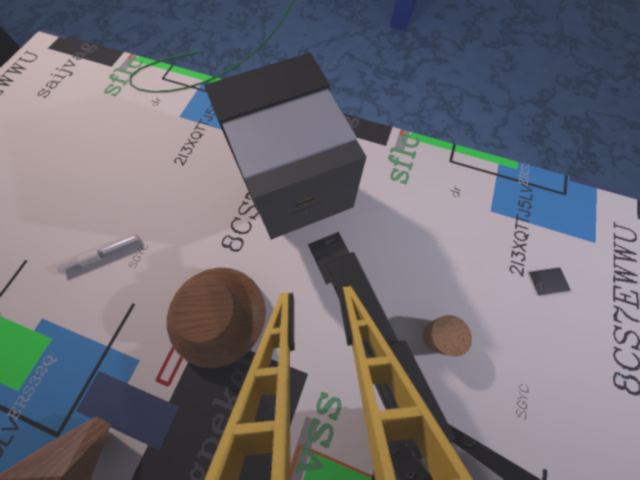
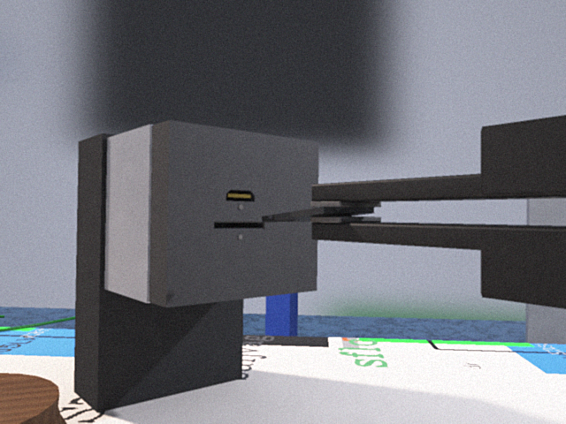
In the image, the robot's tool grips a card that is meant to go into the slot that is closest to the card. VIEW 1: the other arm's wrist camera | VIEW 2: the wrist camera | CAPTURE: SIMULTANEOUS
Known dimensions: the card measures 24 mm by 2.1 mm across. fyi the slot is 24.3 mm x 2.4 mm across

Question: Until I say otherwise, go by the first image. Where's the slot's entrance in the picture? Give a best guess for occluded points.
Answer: [305, 209]
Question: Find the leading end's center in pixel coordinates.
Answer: [323, 238]
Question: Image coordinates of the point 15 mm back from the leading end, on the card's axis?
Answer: [331, 256]
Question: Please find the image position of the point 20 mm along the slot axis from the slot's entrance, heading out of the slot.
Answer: [316, 232]
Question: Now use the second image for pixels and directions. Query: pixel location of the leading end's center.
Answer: [287, 219]
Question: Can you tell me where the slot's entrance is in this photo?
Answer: [240, 225]
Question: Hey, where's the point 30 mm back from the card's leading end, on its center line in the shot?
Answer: [345, 210]
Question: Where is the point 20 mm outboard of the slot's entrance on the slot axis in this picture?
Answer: [269, 226]
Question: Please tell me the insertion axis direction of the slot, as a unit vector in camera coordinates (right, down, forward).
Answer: [-0.64, 0.00, 0.77]
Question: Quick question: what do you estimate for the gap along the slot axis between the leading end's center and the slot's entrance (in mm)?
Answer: 27.6 mm
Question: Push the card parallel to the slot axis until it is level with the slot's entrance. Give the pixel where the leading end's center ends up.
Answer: [244, 218]
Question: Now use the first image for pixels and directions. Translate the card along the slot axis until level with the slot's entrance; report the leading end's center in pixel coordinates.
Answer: [308, 206]
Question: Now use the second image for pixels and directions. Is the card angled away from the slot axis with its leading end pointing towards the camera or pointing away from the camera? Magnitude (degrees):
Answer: 0°
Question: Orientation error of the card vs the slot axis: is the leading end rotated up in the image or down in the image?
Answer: down
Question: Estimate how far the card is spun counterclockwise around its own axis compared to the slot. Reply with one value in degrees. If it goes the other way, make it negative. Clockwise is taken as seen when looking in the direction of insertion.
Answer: 1
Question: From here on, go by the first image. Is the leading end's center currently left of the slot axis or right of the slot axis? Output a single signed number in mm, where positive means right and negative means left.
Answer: 2.7
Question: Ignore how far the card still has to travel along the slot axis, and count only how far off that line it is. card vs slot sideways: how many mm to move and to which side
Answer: 2.7 mm, left
